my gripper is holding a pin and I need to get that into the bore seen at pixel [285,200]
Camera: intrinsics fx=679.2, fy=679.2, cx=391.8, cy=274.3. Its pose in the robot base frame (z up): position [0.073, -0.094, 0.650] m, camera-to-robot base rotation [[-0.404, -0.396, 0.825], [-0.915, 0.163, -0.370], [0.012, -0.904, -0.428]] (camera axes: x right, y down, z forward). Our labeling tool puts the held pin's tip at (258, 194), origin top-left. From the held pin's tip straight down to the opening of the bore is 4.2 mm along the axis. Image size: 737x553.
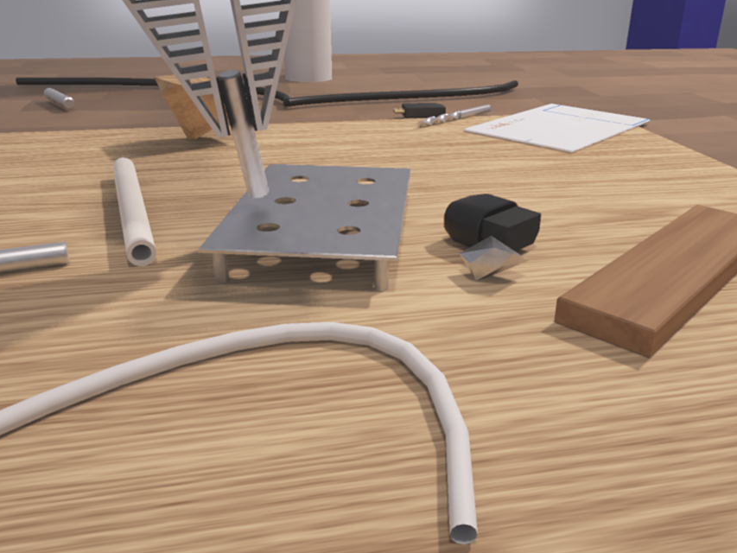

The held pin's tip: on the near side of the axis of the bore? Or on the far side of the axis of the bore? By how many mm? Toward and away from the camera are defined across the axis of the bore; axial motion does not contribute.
Near side, 3 mm
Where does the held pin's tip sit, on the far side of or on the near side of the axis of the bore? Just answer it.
Near side
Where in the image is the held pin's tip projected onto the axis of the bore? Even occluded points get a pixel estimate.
(284, 190)
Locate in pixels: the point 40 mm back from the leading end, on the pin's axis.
(234, 97)
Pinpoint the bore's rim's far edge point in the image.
(284, 197)
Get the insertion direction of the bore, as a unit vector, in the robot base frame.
[0.00, 0.00, -1.00]
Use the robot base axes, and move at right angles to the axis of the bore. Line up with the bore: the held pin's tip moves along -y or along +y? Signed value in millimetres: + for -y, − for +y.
11
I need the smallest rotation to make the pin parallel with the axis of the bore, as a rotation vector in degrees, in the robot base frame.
[10, 6, 0]
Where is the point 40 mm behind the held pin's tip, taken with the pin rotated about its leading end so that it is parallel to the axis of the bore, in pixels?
(251, 91)
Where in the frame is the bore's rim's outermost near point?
(285, 204)
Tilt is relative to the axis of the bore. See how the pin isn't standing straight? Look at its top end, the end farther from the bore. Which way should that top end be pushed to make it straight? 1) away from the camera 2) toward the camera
1
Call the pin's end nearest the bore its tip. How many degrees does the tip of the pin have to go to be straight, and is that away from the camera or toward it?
9°, toward the camera
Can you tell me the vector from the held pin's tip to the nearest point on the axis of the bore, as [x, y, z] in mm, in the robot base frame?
[0.4, -10.6, 0.0]
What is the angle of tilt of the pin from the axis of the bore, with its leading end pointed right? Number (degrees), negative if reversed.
9
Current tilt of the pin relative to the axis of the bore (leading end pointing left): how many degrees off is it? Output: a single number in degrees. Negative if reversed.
-9
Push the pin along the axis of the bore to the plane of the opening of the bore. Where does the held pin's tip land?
(259, 204)
